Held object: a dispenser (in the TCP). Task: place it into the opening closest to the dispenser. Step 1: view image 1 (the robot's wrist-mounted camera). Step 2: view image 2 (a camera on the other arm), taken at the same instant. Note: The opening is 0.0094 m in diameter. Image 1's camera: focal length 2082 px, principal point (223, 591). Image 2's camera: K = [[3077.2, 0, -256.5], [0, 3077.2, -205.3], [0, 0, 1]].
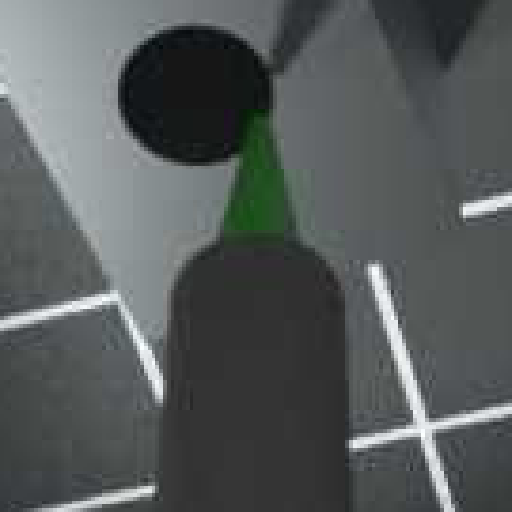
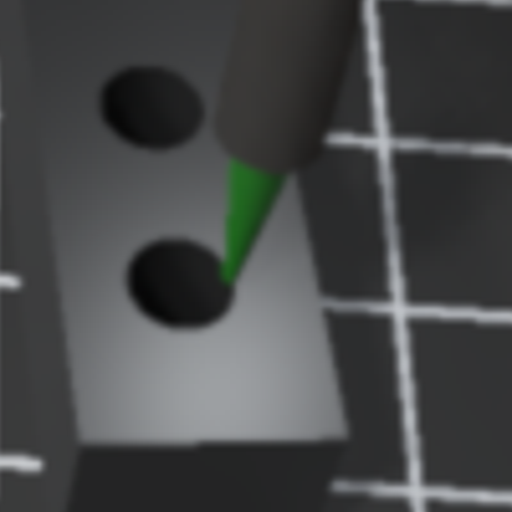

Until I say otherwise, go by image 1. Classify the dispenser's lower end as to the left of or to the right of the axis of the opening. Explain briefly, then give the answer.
Tip at (260, 124), opening at (195, 97)
Gap along the axis ≈ 3.1 mm
Pushed straight in, it lands at (261, 98)
Its miss has a component of 65.2 px to the right
Scale that way ≈ 16.78 px/mm
Offset = 65.2 / 16.78 = 3.9 mm
Answer: Right

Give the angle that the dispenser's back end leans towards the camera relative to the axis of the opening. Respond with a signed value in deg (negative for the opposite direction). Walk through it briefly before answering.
Tip at (260, 124)
30 mm back along its center line: (254, 421)
If it were straight, that would be at (256, 440)
The difference has a component of 18.9 px nearer to the camera
At about 16.45 px/mm, that's 18.9 / 16.45 = 1.1 mm
Its back end leans asin(1.1 / 30) = 2° that way, so its tip points further from the camera
Answer: 2

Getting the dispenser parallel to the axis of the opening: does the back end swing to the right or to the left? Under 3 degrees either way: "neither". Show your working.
Tip at (260, 124)
30 mm back along its center line: (254, 421)
If it were straight, that would be at (256, 440)
The difference has a component of 3.1 px to the left
At about 20.96 px/mm, that's 3.1 / 20.96 = 0.1 mm
Its back end leans asin(0.1 / 30) = 0° that way
Answer: neither
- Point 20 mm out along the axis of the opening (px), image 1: (184, 285)
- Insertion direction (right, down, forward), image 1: [0.02, -0.68, 0.74]
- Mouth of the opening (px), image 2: (180, 283)
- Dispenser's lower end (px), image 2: (230, 278)
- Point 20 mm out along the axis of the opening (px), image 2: (214, 144)
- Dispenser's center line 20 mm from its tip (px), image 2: (269, 129)
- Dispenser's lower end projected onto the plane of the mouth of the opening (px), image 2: (224, 298)
